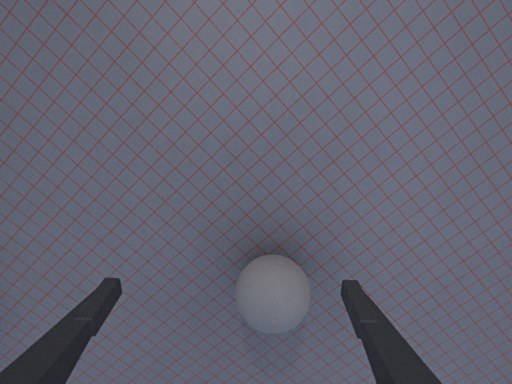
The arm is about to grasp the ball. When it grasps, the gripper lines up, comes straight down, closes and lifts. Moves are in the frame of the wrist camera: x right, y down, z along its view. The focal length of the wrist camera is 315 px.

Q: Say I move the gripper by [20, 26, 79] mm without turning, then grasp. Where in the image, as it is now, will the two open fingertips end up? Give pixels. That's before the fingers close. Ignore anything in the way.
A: [204, 288] and [338, 290]

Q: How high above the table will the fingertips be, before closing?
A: 17 mm

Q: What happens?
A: It's held firmly, and lifts cleanly.

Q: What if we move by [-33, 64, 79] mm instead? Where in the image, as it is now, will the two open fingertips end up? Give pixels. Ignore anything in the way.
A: [123, 347] and [257, 348]
